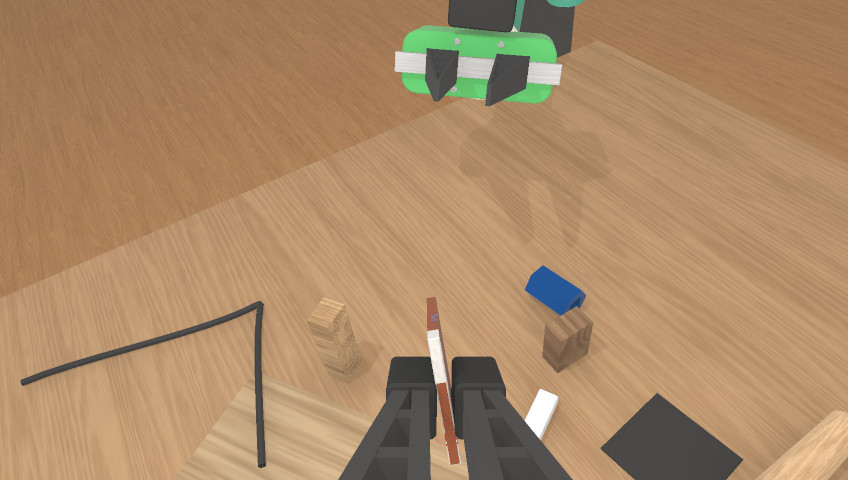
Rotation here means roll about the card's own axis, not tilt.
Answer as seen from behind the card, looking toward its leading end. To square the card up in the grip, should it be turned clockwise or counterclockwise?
clockwise

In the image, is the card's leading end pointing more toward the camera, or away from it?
away

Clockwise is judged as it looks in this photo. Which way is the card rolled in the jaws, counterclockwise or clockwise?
counterclockwise

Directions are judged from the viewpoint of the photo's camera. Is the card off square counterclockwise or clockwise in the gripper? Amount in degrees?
counterclockwise, 10°

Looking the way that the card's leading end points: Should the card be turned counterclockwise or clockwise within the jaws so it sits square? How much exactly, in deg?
clockwise, 10°
